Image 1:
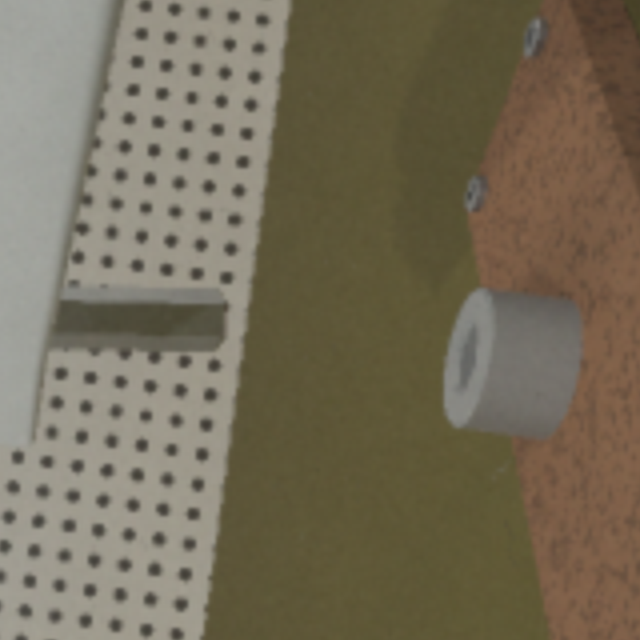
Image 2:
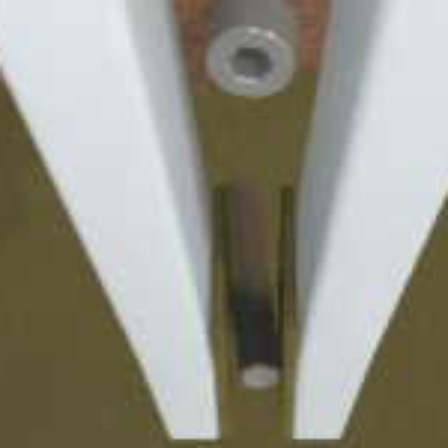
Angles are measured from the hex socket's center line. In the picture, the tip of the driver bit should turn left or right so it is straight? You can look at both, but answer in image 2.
right
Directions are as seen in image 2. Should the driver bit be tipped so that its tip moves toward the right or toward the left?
Its tip should move toward the right.
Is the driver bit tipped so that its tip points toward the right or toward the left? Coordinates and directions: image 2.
Its tip points toward the left.
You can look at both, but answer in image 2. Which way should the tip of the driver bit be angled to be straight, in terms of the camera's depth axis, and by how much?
Toward the camera, 4°
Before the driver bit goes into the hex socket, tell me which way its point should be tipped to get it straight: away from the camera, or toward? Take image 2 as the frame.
Toward
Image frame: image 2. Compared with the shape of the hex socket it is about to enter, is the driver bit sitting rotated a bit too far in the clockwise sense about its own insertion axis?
Yes
